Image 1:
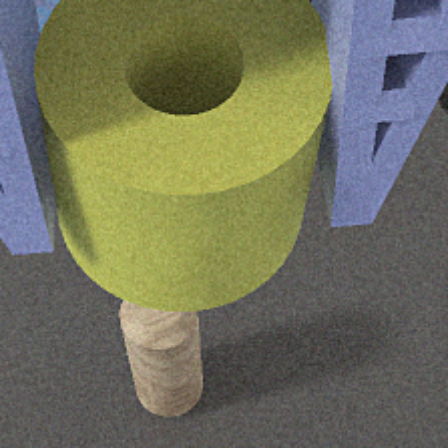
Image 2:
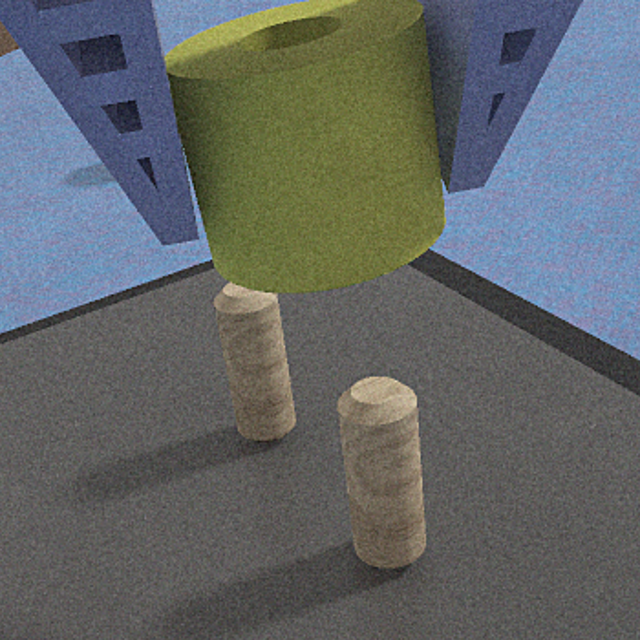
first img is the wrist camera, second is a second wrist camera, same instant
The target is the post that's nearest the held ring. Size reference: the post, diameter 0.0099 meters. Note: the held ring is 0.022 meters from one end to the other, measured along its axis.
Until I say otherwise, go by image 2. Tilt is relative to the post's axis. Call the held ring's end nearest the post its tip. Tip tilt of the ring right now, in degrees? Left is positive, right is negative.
-3.6°

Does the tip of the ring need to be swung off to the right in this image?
No.

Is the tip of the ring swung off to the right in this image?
Yes.

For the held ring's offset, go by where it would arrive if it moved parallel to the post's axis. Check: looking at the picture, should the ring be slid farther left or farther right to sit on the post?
Farther right

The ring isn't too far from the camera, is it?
No, it isn't.

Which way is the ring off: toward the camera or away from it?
Toward the camera, 1.5 mm.

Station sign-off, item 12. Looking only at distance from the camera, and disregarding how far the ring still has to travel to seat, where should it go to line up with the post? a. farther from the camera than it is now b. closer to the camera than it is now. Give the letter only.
a
